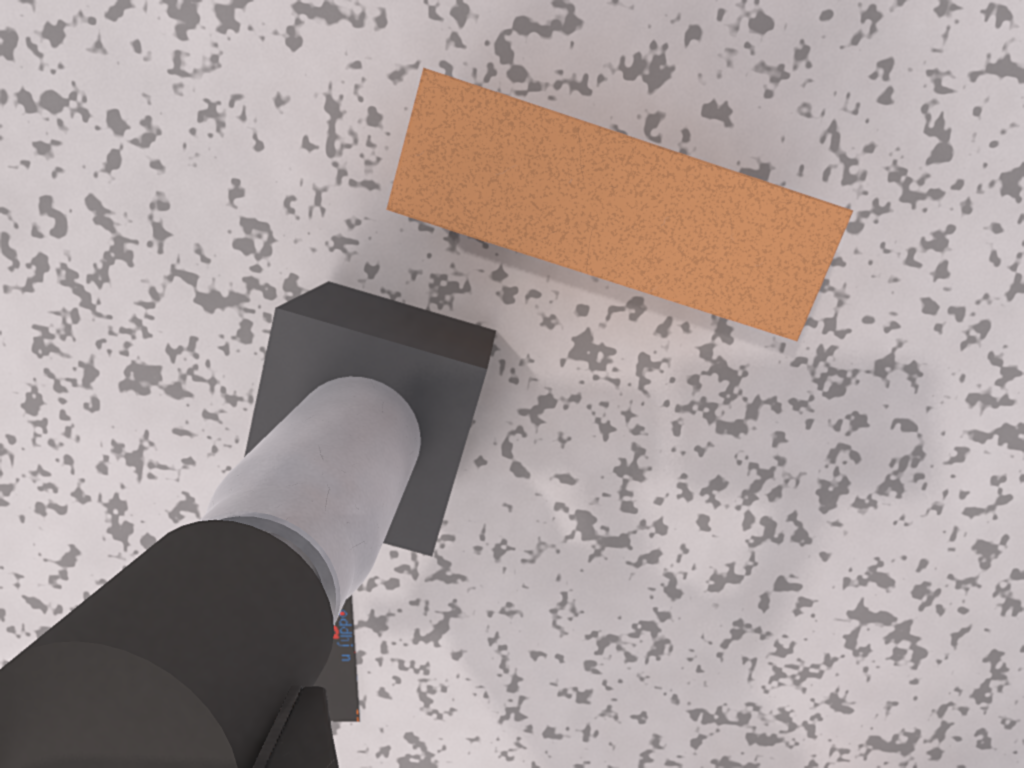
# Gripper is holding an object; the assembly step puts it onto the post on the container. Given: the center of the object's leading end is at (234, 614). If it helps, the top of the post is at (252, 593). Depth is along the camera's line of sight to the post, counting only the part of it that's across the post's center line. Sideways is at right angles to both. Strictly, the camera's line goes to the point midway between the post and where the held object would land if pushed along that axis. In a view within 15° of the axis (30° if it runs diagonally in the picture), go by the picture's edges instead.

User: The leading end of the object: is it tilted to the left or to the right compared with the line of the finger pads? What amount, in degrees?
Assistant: right, 6.1°
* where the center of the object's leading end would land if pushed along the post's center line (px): (252, 587)
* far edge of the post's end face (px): (212, 651)

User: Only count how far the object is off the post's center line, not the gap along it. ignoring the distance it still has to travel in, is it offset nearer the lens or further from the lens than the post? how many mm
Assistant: nearer the lens, 0.9 mm

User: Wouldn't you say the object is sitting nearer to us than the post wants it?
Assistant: Yes
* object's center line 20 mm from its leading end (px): (162, 697)

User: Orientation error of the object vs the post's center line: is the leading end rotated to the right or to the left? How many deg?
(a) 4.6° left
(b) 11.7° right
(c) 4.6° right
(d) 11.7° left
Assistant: c

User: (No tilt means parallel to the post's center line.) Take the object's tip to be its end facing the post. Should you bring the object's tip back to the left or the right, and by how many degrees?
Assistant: The left, 4.6°
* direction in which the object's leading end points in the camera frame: [0.13, -0.28, 0.95]

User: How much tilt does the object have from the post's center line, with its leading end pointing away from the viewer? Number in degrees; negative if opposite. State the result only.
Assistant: -4.0

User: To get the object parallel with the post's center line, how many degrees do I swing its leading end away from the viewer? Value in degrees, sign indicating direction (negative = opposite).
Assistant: 4.0
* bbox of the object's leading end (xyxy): [136, 519, 334, 702]
